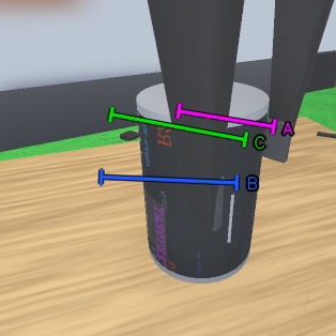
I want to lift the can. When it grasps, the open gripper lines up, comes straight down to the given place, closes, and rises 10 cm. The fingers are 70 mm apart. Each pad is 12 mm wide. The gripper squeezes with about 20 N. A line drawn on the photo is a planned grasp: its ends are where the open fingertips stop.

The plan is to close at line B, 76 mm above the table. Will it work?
No.
